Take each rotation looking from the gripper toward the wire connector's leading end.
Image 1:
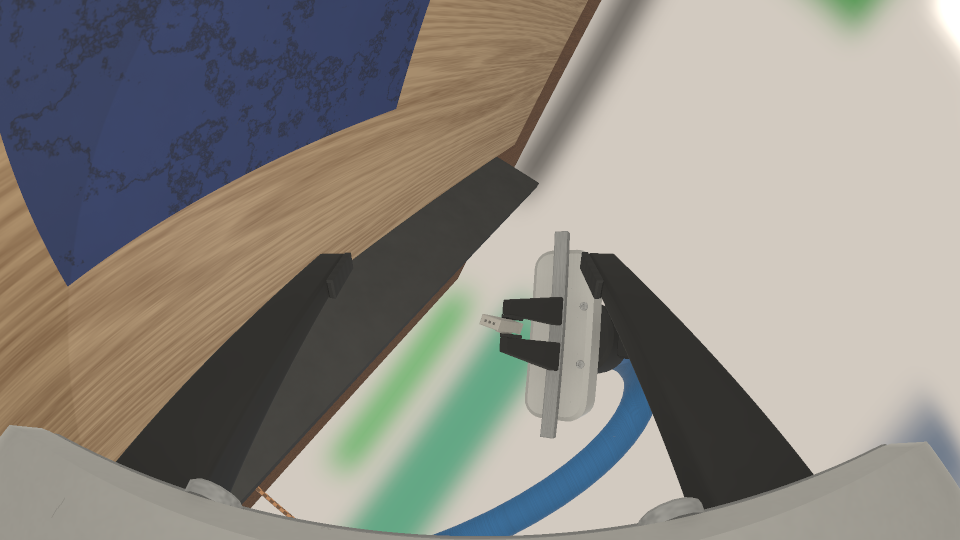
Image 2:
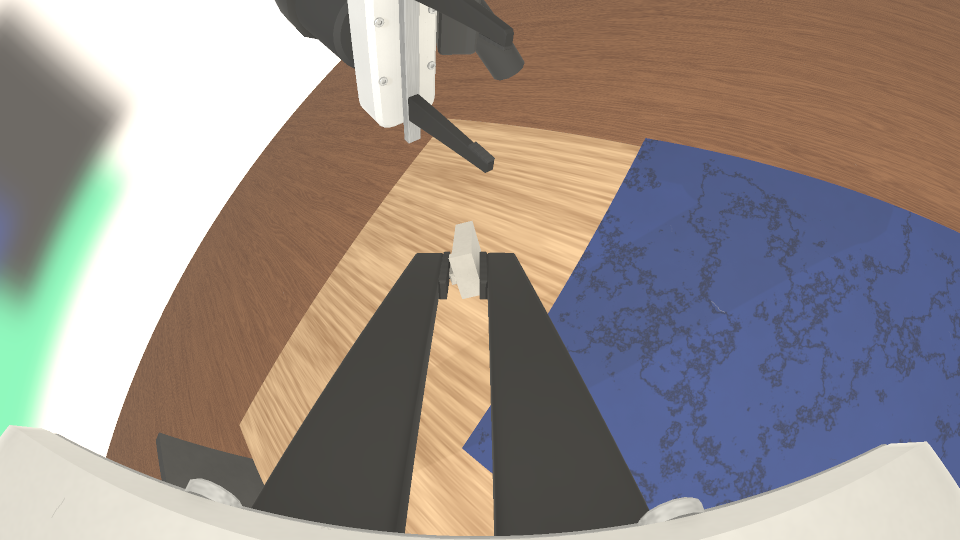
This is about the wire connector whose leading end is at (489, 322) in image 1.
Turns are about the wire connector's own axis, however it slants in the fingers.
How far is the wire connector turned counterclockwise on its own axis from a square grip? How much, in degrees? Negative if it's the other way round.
15
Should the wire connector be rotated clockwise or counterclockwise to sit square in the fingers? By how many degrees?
15° clockwise
